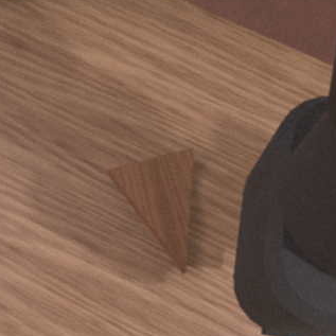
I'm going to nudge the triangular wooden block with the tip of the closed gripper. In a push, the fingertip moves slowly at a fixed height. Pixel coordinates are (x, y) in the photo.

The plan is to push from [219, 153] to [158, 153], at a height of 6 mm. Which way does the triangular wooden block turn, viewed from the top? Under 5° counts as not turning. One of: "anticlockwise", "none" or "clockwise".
anticlockwise
